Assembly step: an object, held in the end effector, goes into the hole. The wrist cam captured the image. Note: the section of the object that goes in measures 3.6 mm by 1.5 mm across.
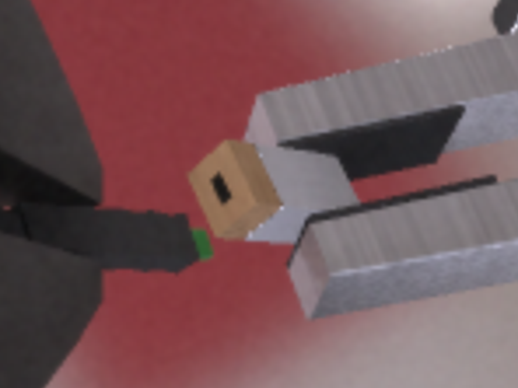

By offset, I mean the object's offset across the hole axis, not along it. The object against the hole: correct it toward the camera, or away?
away
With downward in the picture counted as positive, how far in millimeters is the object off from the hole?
+7.4 mm
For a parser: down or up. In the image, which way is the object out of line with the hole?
down
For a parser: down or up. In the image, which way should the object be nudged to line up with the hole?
up
